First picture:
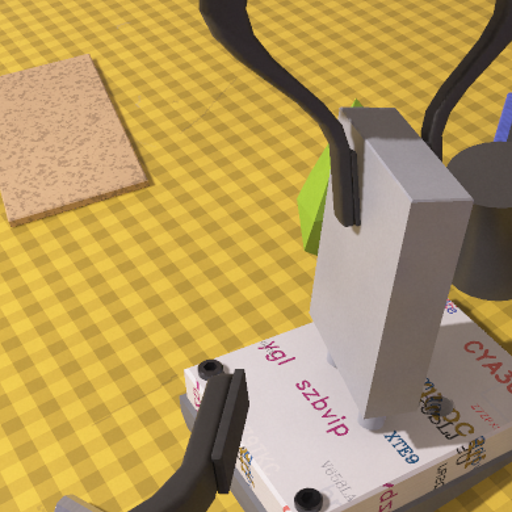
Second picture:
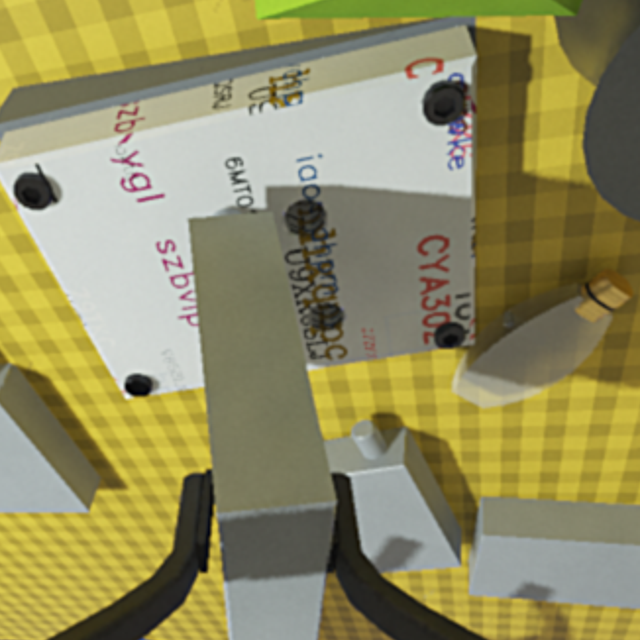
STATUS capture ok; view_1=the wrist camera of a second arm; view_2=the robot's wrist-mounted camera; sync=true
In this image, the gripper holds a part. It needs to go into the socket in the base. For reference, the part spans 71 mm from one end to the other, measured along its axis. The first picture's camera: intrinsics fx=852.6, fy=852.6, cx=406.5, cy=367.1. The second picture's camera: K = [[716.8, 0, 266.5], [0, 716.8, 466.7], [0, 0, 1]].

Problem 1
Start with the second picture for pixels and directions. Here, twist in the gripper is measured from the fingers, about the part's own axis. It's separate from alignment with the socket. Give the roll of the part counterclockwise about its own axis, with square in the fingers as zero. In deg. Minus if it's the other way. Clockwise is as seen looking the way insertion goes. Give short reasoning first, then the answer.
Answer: Across its tip, its midline runs from [212, 278] to [246, 276]
Square in the fingers, that would run from [212, 278] to [246, 276]
So it's rolled about 0°
So: 0
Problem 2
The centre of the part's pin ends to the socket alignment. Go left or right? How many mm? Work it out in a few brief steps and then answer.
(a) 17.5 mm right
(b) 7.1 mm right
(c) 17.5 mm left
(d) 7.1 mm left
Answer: Tip at [229, 277], socket at [316, 272]
Gap along the axis ≈ 0.7 mm
Pushed straight in, it lands at [229, 275]
Its miss has a component of 86.5 px left
Scale that way ≈ 4.94 px/mm
Offset = 86.5 / 4.94 = 17.5 mm
So: a
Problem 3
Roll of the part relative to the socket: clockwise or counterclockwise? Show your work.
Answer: Across its tip, its midline runs from [212, 278] to [246, 276]
Matched to the socket, that would run from [213, 281] to [246, 273]
So it's rolled about 13° clockwise
So: clockwise
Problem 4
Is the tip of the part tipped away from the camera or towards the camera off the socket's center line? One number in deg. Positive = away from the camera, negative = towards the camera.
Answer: 1
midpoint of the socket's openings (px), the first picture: [411, 377]
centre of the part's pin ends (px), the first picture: [354, 390]
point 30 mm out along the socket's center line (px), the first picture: [422, 293]
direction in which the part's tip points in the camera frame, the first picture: [-0.19, 0.76, 0.62]
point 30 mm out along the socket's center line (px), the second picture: [323, 381]
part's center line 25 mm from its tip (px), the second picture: [242, 364]
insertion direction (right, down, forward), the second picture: [0.00, -0.81, 0.59]
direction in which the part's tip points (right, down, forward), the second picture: [-0.12, -0.79, 0.60]
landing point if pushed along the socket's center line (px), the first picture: [353, 392]
